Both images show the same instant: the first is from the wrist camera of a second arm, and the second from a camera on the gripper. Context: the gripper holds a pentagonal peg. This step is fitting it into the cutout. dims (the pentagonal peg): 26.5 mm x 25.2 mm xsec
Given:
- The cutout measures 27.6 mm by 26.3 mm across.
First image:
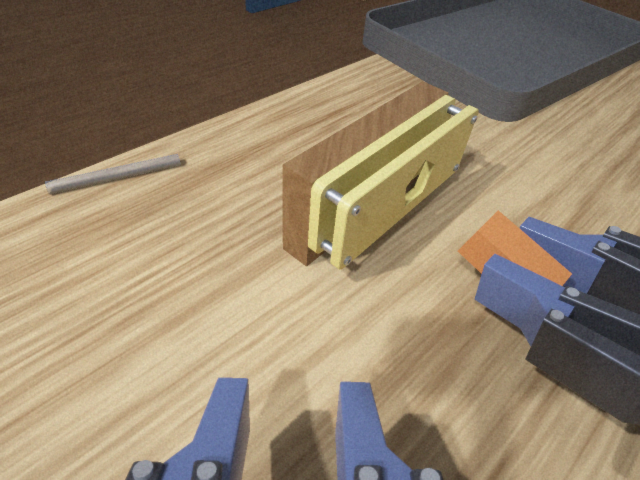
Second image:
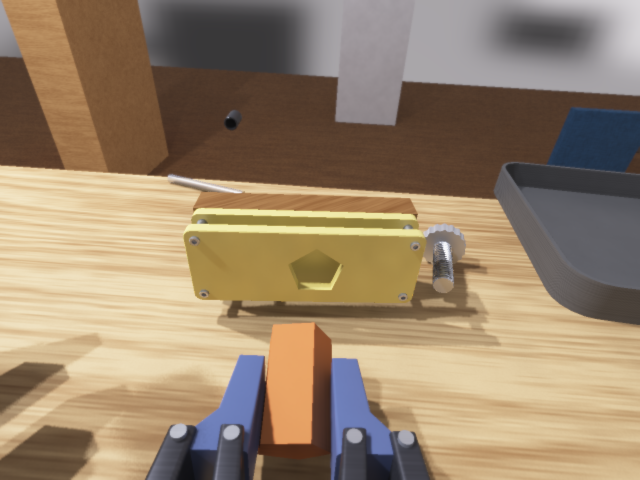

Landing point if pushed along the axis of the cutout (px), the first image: (410, 192)
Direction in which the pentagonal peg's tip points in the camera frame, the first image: [-0.68, -0.69, 0.24]
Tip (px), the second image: (298, 336)
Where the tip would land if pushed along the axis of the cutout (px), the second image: (300, 275)
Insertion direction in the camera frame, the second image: [-0.02, -0.57, 0.82]
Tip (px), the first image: (477, 231)
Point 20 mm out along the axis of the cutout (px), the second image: (316, 300)
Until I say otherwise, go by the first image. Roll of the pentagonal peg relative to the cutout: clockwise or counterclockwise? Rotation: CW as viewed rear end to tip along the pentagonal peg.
Clockwise
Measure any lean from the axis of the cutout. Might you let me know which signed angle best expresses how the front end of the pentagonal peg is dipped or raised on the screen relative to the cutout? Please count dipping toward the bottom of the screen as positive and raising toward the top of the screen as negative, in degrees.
-12°
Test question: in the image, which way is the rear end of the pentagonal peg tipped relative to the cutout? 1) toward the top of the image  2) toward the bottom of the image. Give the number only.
2
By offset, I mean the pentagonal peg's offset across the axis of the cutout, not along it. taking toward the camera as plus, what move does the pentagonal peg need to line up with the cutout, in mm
-4.2 mm
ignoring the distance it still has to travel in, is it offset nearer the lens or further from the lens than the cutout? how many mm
nearer the lens, 4.2 mm
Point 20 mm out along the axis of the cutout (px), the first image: (452, 200)
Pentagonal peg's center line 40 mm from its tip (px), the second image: (292, 445)
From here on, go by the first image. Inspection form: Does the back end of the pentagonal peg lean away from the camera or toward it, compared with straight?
The back end leans 8° away from the camera.
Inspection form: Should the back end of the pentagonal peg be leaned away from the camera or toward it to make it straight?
The back end should be leaned 8° toward the camera.
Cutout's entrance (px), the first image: (418, 182)
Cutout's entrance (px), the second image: (315, 272)
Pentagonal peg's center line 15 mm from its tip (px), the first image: (501, 252)
